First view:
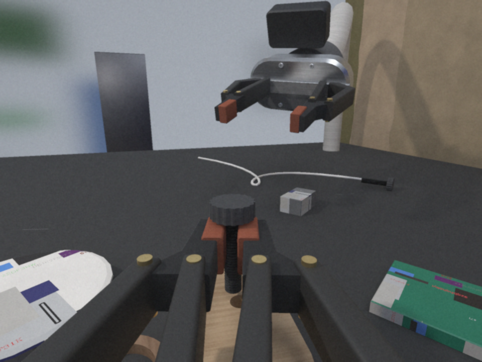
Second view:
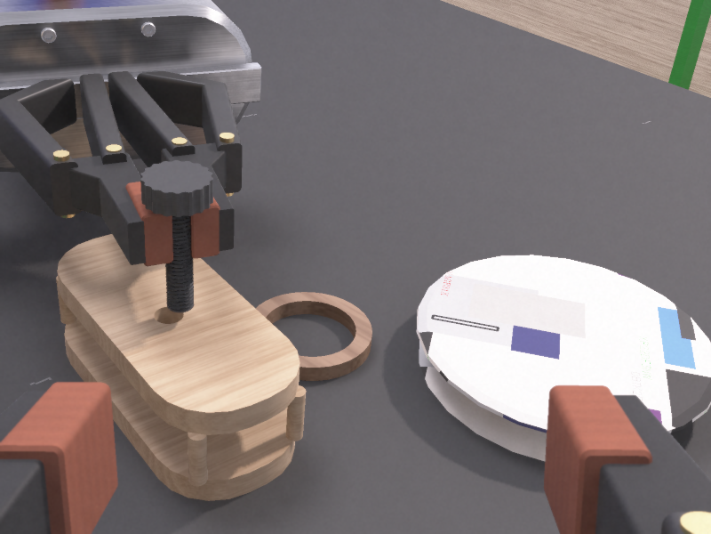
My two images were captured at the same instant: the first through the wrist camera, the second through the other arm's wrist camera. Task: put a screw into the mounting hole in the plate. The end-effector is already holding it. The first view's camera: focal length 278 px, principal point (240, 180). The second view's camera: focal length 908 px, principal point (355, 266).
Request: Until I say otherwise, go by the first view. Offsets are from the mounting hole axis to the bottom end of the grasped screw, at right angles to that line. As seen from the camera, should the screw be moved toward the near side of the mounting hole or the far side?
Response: near

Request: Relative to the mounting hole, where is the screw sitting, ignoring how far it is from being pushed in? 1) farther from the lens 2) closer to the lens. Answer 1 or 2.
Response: 1

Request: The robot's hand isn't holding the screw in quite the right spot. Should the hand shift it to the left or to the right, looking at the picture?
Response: It should shift it to the right.

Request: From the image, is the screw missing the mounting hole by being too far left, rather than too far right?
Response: Yes

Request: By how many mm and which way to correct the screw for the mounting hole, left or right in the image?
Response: 2.8 mm right
